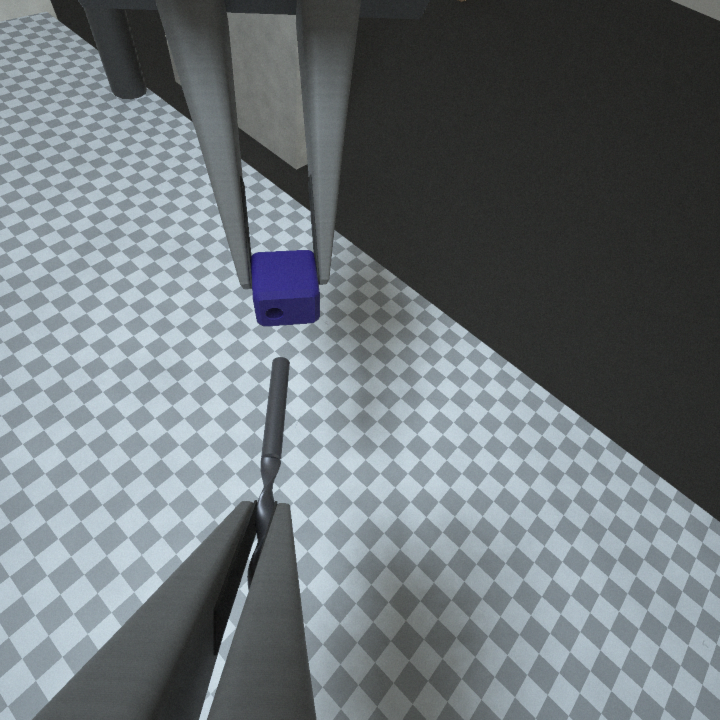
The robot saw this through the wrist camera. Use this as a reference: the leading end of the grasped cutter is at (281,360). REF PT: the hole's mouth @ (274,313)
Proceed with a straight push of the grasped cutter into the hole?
No. Swing the grasped cutter's rear end 8° right, pivoting on its leading end. Move the grasped cutter 1.2 mm left and 2.7 mm to the near side. Then slide it straight in.
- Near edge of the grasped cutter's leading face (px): (281,356)
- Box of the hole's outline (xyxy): [265, 308, 283, 319]
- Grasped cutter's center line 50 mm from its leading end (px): (265,508)
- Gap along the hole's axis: 18.6 mm
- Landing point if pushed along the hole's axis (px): (278,318)
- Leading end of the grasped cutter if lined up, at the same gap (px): (277,356)
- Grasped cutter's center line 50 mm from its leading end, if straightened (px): (292,508)
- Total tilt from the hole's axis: 8°
